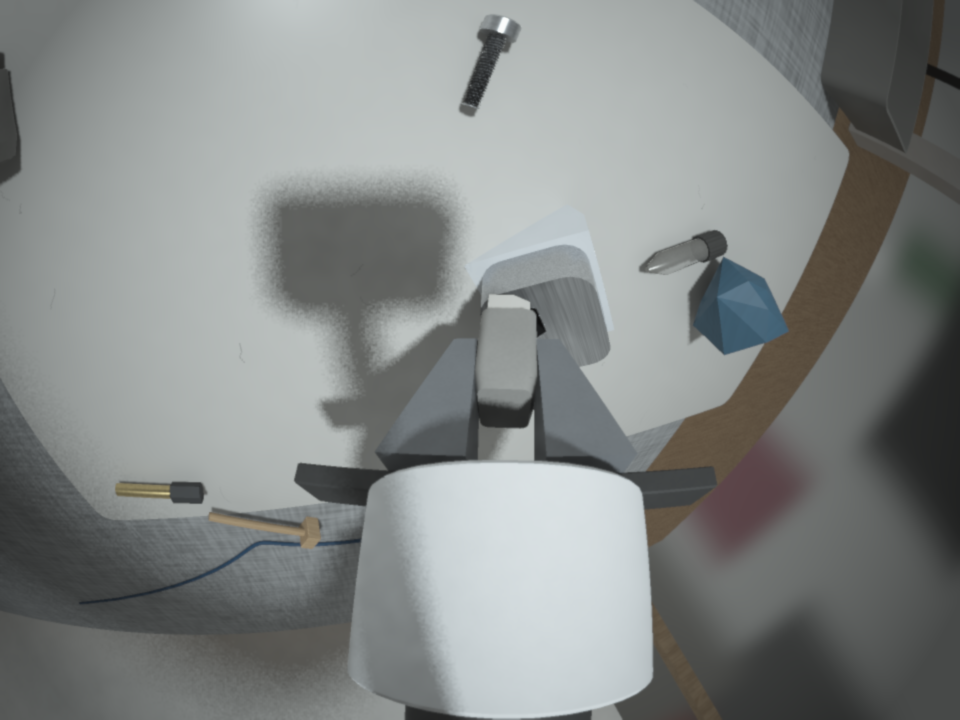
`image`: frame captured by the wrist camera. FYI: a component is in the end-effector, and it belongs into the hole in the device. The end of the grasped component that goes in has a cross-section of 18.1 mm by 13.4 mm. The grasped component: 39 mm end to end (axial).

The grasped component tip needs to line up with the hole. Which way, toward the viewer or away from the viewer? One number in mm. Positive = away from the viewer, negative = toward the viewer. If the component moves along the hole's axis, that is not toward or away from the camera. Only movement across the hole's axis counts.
8.4
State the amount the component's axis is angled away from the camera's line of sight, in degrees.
41
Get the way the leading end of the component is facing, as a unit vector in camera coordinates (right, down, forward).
[0.09, -0.73, 0.67]
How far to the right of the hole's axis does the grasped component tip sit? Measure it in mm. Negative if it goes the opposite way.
-4.9
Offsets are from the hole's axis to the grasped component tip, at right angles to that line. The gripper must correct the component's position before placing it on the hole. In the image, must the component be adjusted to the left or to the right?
To the right
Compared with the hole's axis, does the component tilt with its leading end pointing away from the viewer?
yes
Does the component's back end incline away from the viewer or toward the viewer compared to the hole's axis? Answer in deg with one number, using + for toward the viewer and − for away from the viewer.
5
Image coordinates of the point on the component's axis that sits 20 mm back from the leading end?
(507, 358)
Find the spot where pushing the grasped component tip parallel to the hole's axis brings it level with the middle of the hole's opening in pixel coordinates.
(509, 308)
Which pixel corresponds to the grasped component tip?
(509, 315)
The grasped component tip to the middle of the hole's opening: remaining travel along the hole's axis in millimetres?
3.5 mm
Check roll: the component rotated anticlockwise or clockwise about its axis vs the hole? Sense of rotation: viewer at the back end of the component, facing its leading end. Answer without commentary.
clockwise
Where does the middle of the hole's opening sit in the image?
(523, 324)
